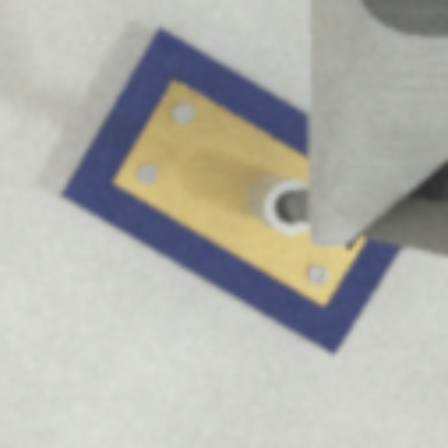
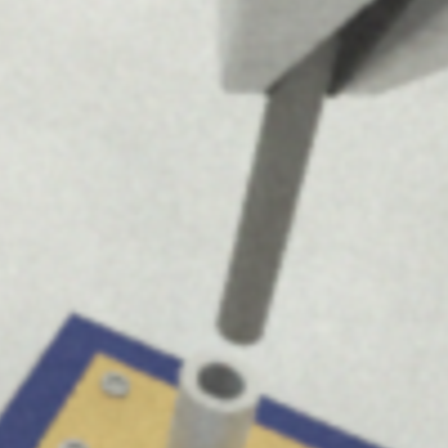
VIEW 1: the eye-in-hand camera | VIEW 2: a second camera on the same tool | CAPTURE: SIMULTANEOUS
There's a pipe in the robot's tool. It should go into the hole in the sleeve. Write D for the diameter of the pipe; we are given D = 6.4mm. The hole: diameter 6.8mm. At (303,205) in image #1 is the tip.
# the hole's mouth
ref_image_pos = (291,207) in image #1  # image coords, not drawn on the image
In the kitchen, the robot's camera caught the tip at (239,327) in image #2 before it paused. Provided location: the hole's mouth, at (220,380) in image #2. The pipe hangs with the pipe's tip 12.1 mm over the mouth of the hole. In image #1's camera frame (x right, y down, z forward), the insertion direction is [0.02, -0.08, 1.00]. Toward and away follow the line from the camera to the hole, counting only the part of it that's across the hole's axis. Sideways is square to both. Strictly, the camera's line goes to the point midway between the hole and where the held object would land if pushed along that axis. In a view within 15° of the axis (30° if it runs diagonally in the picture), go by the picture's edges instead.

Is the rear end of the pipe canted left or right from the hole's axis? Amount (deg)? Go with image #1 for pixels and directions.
1.0° right
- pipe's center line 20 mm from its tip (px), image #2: (265,221)
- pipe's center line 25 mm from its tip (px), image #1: (338,211)
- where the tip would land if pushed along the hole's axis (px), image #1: (290,200)
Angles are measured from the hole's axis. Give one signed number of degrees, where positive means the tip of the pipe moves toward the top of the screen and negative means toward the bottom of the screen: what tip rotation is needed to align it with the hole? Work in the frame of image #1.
2.5
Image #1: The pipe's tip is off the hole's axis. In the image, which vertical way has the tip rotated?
Down
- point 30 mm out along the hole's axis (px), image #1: (327,221)
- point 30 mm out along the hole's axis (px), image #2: (259,222)
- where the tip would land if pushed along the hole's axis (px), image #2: (225,387)
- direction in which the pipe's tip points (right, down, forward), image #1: [0.00, -0.04, 1.00]
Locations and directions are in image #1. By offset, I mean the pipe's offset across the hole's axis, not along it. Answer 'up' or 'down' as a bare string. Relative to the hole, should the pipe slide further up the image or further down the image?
down
